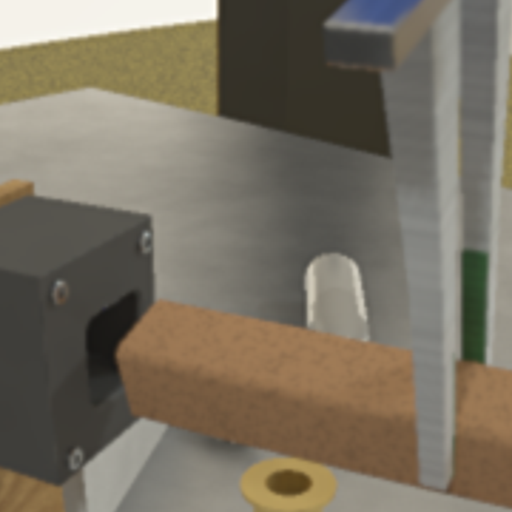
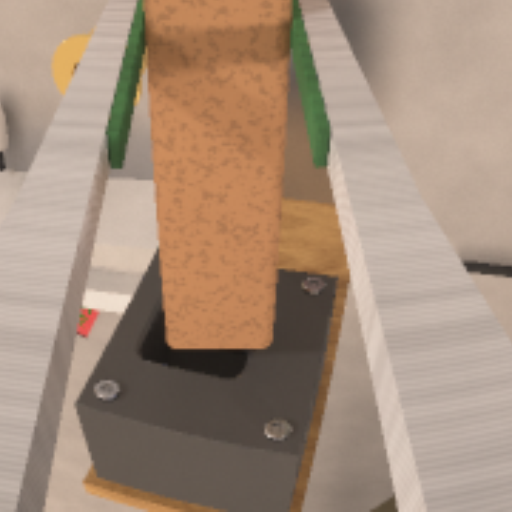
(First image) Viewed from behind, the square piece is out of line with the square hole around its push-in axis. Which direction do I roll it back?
Clockwise
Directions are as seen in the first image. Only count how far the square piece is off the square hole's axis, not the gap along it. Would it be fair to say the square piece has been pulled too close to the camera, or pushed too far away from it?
pulled
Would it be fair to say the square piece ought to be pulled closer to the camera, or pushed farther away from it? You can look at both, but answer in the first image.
pushed
